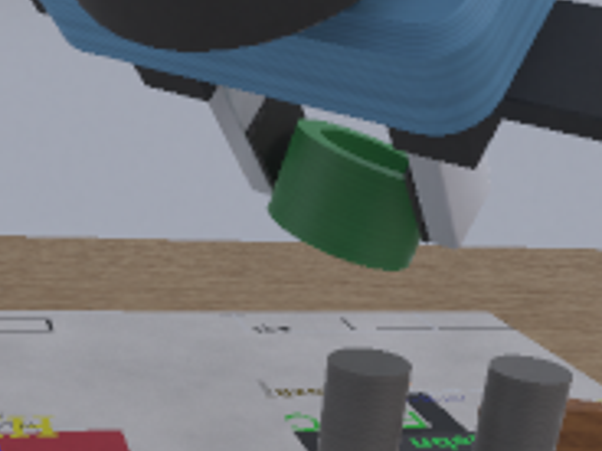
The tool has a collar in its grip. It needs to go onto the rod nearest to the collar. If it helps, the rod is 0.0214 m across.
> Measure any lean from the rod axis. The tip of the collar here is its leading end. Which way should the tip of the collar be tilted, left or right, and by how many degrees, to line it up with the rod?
Right, 15 degrees
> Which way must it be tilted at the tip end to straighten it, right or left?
right
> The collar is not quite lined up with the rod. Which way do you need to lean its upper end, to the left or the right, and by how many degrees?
To the left, 15°
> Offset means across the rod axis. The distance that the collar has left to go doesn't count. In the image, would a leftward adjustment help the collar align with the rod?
No
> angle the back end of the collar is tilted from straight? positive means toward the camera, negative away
+3°
